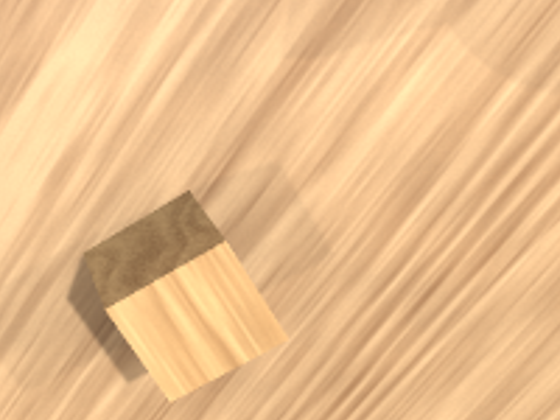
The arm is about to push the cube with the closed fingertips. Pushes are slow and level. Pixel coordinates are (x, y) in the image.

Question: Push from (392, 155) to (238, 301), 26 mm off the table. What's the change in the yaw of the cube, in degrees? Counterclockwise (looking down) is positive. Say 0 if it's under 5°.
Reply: -21
